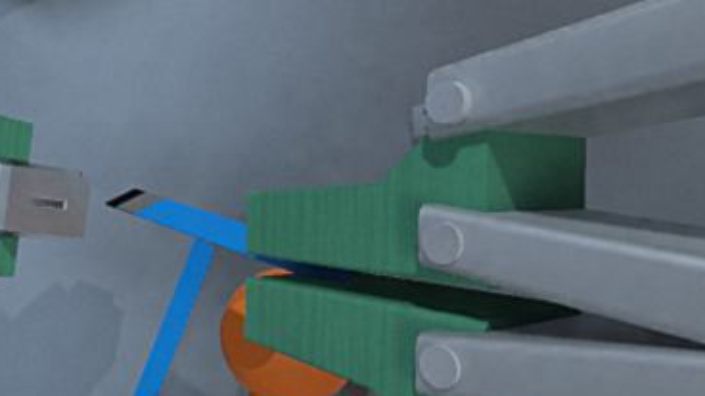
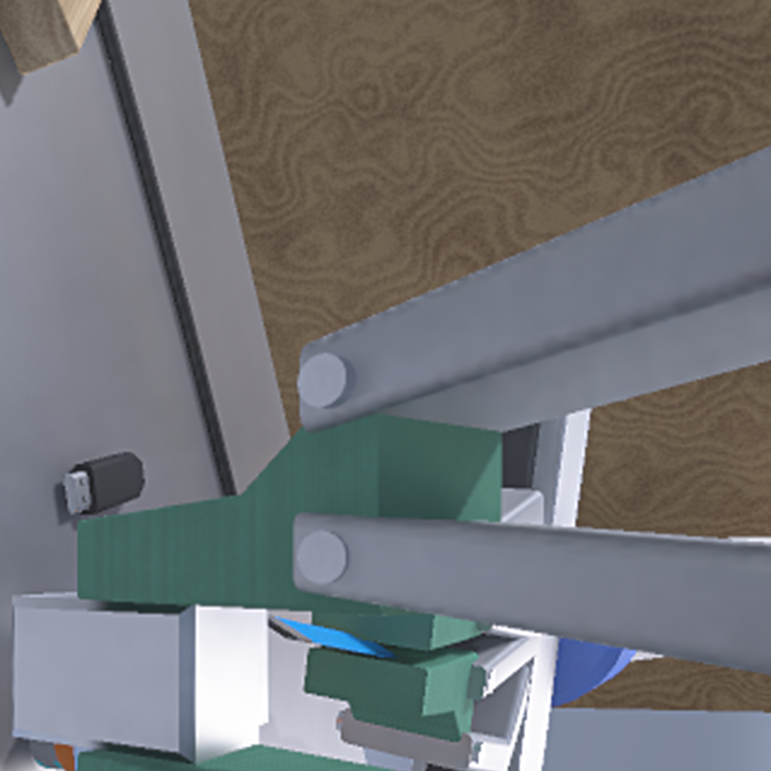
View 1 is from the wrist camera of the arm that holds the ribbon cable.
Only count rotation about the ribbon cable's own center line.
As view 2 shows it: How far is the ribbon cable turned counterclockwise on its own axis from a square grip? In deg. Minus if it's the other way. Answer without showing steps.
-23
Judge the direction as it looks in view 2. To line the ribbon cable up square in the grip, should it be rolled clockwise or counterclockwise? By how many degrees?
23 degrees counterclockwise
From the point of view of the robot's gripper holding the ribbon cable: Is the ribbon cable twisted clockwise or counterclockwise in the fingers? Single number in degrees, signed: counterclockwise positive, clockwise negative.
23
